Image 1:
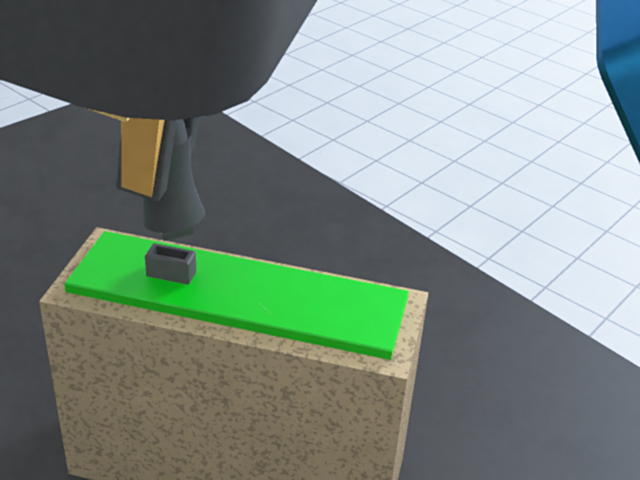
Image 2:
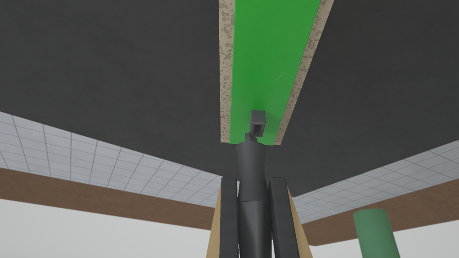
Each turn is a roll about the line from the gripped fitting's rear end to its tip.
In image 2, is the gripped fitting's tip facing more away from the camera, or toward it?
Away

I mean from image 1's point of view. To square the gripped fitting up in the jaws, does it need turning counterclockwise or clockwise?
Clockwise
